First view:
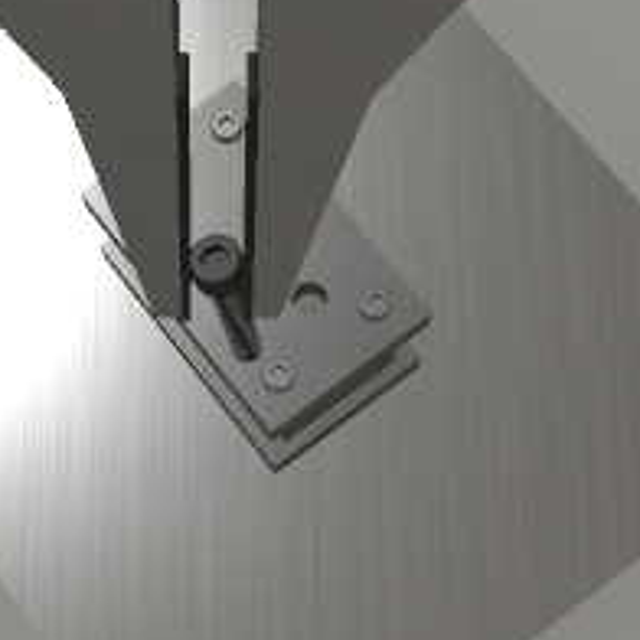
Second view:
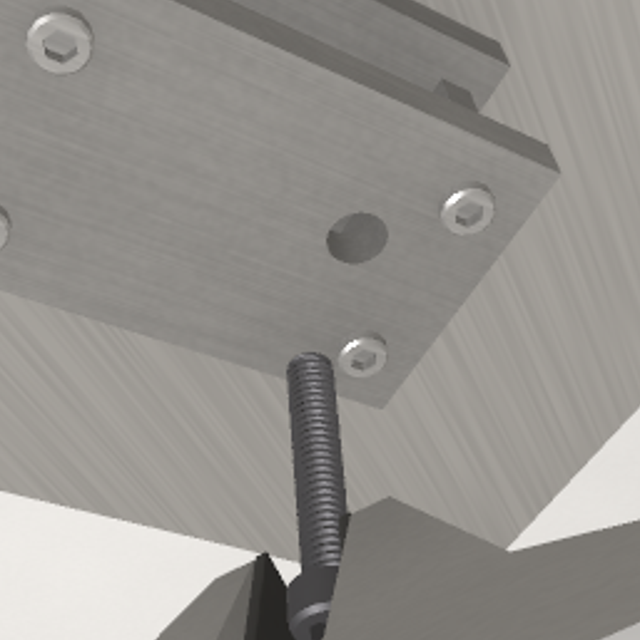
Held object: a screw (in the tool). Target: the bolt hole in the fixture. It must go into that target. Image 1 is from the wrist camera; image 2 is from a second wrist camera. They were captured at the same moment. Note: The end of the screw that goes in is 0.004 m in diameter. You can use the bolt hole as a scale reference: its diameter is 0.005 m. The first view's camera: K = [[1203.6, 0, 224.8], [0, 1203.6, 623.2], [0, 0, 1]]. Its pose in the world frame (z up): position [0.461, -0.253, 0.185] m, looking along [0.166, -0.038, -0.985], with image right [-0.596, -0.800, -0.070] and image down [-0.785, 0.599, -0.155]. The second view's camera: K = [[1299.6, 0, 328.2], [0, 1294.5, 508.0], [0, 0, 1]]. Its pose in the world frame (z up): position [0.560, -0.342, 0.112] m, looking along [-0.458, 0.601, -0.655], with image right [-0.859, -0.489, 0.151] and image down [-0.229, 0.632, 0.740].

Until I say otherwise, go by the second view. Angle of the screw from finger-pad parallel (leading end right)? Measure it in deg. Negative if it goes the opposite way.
10
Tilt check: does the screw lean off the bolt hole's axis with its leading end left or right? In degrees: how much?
Right, 5°
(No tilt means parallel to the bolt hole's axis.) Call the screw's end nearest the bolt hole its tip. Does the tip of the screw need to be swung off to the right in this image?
No.
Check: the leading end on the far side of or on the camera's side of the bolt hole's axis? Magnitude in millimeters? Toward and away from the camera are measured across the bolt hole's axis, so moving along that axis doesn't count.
Far side, 10 mm
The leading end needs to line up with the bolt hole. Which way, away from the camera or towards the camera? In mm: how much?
Towards, 10 mm
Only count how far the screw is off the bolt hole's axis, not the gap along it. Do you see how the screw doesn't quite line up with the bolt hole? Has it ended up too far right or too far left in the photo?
It's ended up too far left.
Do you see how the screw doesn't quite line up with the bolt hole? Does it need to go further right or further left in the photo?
It needs to go further right.
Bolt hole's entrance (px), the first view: (309,298)
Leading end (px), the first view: (247,349)
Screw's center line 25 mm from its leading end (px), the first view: (217,265)
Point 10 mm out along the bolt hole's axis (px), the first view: (309,266)
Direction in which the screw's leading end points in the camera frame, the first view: [0.16, 0.16, 0.97]
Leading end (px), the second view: (309,367)
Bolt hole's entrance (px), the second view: (357,238)
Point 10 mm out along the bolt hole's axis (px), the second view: (379,319)
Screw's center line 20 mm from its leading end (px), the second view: (326,555)
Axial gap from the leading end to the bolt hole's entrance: 3 mm
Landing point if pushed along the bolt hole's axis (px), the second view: (305,346)
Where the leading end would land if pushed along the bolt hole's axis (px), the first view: (248,357)
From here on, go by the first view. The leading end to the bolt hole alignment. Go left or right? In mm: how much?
Right, 9 mm
